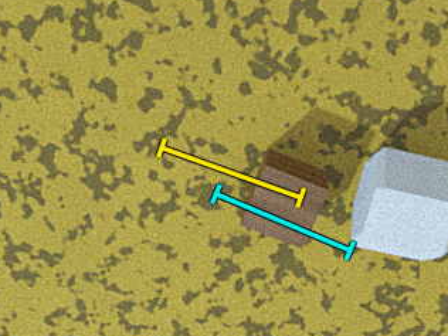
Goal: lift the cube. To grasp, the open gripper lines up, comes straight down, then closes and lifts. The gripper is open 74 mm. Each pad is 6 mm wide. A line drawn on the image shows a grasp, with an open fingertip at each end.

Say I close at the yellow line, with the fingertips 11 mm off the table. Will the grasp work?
No.
